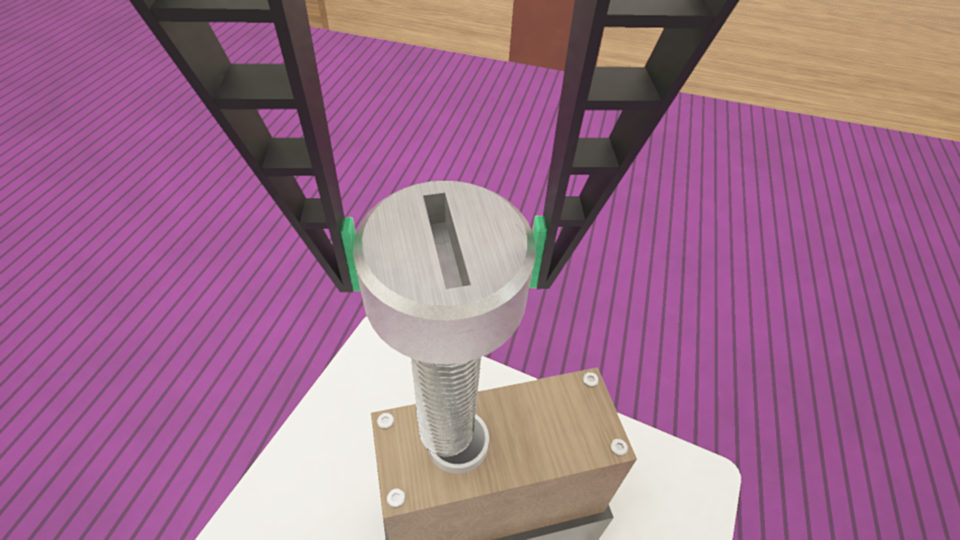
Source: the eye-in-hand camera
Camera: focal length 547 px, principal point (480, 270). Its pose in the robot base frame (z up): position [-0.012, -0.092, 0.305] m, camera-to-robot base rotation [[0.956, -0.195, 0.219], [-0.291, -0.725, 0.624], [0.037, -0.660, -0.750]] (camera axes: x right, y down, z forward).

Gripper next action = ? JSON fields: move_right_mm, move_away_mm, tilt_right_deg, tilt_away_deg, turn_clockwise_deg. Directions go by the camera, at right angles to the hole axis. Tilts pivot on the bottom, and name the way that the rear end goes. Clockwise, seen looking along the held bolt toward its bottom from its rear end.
{"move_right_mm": 4.1, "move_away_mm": 3.2, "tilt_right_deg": 0, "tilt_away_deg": 3, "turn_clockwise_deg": 0}
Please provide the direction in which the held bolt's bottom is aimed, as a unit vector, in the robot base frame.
[0.01, 0.06, -1.00]
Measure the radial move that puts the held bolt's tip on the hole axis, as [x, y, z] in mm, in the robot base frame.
[4.8, 2.0, 0.0]
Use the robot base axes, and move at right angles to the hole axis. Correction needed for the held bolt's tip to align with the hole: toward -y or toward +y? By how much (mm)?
+y, 2.0 mm
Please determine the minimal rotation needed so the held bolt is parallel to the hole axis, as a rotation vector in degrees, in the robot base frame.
[-3, 1, 0]
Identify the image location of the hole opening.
(458, 437)
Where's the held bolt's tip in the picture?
(446, 430)
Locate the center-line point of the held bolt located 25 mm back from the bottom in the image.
(446, 400)
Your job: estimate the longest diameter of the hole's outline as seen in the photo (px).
55 px
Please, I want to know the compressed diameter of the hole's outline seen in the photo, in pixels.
52 px
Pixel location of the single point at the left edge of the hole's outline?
(430, 438)
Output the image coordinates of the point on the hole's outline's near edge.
(458, 464)
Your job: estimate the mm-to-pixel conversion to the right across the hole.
2.6
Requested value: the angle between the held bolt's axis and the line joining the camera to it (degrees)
21.5 degrees
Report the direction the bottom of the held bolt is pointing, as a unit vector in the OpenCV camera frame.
[-0.05, 0.61, 0.79]
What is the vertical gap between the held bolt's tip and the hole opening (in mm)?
13.4 mm
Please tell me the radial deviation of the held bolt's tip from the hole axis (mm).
5.2 mm
